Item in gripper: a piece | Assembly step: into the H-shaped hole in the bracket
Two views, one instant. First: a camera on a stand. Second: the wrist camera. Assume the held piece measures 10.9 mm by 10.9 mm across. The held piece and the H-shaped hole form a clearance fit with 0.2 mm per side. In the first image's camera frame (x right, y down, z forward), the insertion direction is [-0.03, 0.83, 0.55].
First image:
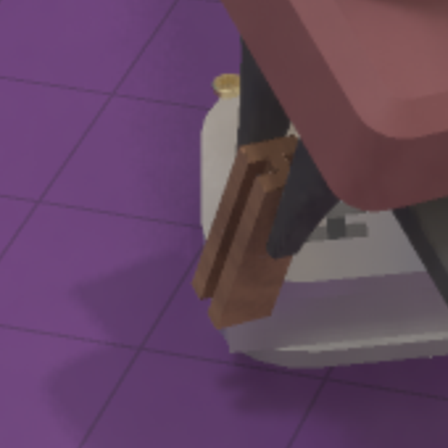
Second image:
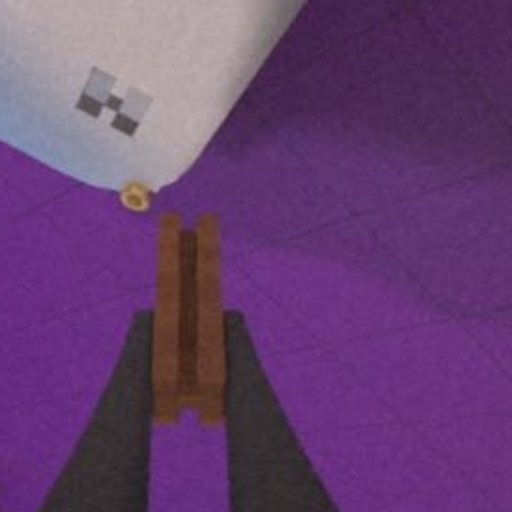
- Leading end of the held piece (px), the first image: (230, 301)
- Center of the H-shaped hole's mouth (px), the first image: (335, 220)
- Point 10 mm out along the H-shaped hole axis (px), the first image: (332, 178)
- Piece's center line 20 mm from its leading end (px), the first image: (255, 232)
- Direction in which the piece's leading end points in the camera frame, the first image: [-0.36, 0.69, 0.63]
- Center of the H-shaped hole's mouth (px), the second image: (113, 102)
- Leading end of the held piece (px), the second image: (188, 234)
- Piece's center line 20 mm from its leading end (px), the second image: (188, 310)
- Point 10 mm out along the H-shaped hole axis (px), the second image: (91, 141)
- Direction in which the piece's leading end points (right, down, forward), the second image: [0.07, -0.60, 0.79]
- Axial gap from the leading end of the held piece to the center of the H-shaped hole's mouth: 3 mm
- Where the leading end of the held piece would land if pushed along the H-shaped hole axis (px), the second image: (192, 224)
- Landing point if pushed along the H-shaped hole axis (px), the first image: (231, 312)
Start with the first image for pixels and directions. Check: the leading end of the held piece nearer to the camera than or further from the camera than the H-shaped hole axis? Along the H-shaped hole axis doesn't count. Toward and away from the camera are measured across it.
Nearer
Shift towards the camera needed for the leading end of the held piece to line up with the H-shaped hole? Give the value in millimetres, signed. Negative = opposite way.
-23
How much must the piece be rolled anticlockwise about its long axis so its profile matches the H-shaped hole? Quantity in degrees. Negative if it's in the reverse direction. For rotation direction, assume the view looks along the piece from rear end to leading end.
-25.0
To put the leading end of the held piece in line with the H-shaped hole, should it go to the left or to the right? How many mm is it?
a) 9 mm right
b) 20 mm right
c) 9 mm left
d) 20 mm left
b
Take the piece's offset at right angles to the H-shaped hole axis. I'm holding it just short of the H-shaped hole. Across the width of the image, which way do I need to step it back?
To the right.
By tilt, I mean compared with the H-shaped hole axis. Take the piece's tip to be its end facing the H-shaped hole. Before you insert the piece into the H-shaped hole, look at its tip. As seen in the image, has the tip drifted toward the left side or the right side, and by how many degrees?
The left side, 16.6 degrees
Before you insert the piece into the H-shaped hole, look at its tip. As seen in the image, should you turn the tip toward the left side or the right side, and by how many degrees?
The right side, 16.6 degrees
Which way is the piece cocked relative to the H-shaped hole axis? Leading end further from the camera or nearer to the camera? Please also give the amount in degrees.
12.9° further
